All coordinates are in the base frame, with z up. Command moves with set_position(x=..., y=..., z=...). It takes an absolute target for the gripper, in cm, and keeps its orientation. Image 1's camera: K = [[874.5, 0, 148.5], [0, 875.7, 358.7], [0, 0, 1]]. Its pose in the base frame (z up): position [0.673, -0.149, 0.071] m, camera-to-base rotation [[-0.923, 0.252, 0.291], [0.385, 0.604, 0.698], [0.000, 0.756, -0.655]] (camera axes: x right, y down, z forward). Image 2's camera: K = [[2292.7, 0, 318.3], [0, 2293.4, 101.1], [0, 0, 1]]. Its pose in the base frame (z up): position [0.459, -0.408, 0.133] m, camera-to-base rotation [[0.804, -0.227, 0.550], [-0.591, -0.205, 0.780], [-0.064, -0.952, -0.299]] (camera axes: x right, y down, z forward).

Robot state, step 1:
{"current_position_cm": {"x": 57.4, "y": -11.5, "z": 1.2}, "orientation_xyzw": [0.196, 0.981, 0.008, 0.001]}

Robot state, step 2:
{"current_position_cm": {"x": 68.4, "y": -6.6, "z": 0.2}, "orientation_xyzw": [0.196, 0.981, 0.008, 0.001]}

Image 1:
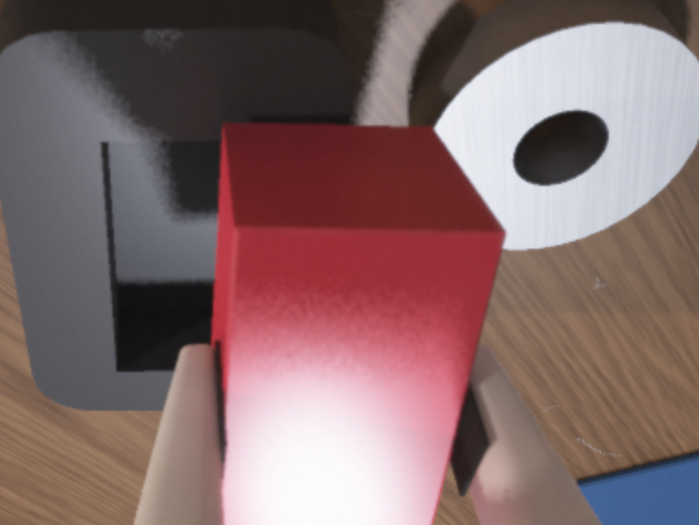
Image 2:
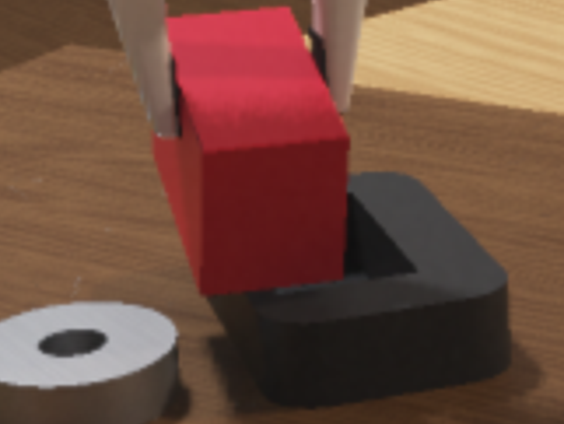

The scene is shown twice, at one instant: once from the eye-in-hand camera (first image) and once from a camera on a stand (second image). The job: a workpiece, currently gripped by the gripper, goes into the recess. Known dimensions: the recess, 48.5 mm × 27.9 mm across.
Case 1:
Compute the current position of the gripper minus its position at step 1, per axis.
{"x": 11.0, "y": 4.9, "z": -1.0}
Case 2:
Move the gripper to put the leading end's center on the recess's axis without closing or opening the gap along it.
set_position(x=70.0, y=-6.6, z=0.2)
